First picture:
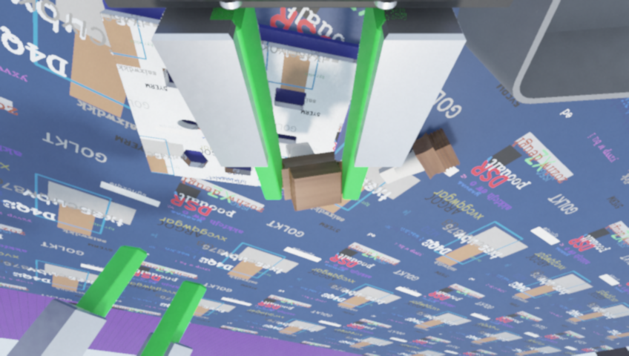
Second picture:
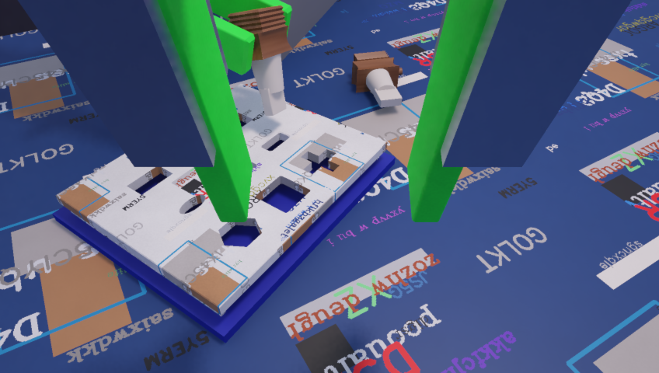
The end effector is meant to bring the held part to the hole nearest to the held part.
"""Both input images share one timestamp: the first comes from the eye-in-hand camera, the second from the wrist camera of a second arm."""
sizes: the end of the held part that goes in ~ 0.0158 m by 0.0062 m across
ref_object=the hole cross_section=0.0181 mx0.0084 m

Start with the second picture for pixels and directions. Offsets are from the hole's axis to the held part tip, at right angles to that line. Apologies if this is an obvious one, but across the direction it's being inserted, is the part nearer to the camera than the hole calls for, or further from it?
further

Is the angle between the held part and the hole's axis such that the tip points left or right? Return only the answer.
Right

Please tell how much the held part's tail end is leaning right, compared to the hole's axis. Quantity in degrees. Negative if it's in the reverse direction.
-6

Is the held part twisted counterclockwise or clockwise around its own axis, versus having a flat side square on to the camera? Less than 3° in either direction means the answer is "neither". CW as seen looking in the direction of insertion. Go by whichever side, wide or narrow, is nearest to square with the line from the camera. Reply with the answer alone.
Clockwise

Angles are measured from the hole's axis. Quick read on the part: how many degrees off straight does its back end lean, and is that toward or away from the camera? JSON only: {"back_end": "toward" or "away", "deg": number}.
{"back_end": "away", "deg": 21}

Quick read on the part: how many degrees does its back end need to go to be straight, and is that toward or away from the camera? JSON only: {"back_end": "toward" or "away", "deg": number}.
{"back_end": "toward", "deg": 21}

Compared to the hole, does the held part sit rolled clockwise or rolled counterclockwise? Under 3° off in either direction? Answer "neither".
Counterclockwise

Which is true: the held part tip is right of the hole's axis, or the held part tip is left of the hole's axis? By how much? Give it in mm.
2.0 mm right

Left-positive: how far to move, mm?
2.0 mm

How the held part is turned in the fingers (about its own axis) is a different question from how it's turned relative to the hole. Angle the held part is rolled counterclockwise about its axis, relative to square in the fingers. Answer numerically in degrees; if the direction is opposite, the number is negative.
+2

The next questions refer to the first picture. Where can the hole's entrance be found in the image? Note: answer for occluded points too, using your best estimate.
[284, 139]

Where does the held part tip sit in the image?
[297, 147]

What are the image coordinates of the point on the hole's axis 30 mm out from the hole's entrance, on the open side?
[280, 168]

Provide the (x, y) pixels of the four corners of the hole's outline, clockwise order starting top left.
[272, 132], [297, 136], [295, 145], [271, 141]

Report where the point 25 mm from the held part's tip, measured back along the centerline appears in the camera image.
[304, 163]

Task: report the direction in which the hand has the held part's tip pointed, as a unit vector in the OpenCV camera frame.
[-0.24, -0.48, 0.84]

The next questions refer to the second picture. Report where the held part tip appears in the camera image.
[276, 112]

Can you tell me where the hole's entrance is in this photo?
[275, 141]

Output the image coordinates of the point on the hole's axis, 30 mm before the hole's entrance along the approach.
[271, 97]

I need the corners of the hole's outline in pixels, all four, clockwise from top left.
[260, 146], [279, 131], [290, 136], [270, 151]

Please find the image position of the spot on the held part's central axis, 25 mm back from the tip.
[267, 69]

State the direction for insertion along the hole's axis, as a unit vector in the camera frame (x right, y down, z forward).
[-0.01, 0.74, 0.67]

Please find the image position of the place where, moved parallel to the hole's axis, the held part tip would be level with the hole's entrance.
[277, 130]

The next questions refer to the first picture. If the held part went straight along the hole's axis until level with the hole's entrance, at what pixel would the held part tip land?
[298, 135]

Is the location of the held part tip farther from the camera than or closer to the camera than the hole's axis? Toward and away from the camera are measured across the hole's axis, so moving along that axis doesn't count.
Closer

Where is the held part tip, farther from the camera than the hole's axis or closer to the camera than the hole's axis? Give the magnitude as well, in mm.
5.4 mm closer

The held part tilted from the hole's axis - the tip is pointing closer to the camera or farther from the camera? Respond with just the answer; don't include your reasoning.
Farther

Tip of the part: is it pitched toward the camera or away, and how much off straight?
Away, 18°
